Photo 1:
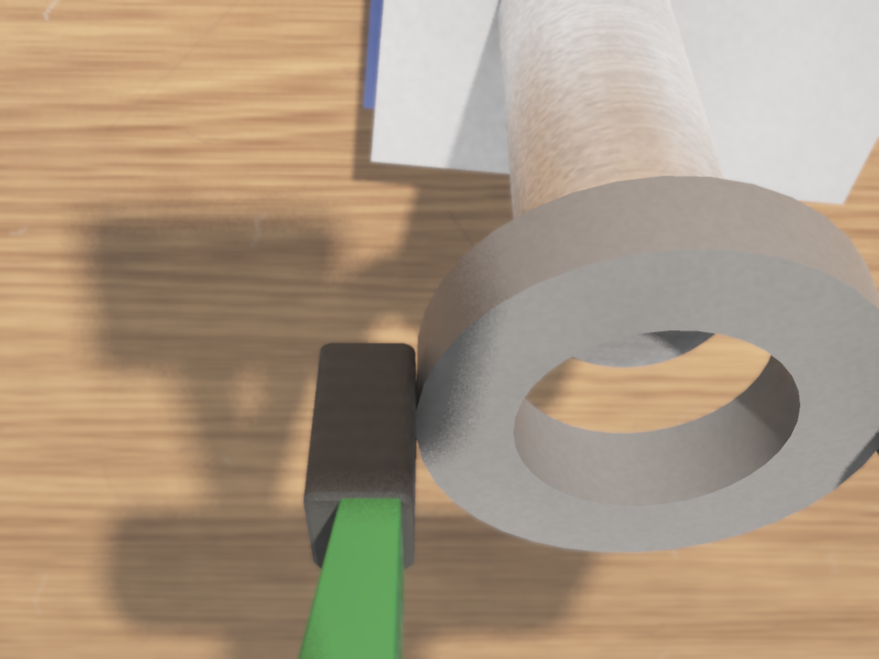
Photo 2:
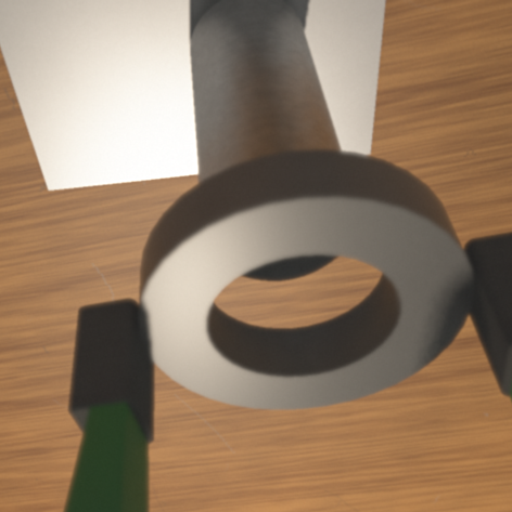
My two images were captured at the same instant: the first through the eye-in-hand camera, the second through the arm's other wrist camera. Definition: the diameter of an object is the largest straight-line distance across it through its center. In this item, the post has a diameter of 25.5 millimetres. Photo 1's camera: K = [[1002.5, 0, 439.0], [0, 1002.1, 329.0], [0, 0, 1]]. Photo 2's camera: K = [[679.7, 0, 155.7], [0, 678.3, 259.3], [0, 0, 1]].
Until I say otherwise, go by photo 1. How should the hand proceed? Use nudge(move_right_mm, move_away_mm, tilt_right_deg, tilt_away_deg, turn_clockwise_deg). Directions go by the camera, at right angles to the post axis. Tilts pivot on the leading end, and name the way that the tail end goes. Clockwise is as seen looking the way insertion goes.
nudge(0.6, 0.6, 0, 0, 0)
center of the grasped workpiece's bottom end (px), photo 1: (640, 352)
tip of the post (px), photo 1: (636, 303)
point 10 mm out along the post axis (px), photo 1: (649, 372)
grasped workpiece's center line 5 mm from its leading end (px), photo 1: (647, 389)
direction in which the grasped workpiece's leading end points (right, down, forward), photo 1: [0.00, -0.73, 0.69]
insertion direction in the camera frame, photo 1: [0.00, -0.73, 0.69]
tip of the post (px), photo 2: (281, 236)
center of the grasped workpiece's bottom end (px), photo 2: (292, 272)
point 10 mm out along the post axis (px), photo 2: (290, 282)
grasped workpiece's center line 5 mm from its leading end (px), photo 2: (297, 296)
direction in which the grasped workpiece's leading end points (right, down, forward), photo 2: [0.01, -0.72, 0.70]
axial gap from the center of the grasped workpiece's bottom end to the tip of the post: 8 mm
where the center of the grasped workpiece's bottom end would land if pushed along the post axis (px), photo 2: (286, 237)
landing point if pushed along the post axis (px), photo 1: (630, 300)
